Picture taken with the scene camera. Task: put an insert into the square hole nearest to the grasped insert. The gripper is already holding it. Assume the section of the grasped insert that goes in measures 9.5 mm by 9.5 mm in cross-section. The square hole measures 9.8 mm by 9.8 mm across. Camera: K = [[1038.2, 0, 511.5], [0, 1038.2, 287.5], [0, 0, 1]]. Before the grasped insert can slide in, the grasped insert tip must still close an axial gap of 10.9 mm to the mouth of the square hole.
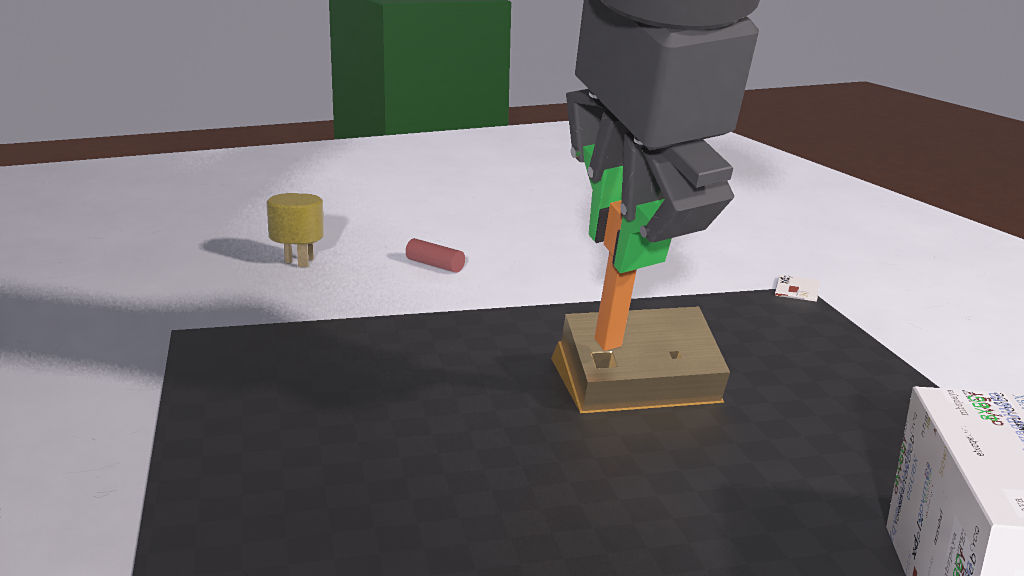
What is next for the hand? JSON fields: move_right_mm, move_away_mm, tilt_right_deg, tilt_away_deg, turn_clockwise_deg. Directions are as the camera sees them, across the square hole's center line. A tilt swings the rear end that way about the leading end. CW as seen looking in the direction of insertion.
{"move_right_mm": 0.0, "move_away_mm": 0.0, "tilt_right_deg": 1, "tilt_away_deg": 0, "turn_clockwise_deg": 15}

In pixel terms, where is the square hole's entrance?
(604, 359)

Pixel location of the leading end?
(607, 342)

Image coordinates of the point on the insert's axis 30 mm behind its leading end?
(617, 291)

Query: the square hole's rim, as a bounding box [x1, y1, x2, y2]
[591, 351, 617, 367]

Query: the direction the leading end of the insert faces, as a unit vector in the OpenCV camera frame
[-0.07, 0.76, 0.65]

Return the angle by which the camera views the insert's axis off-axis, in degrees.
47°

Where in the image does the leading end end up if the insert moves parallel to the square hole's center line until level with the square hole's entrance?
(604, 359)

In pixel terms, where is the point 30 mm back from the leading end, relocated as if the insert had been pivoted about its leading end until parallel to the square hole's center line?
(618, 291)
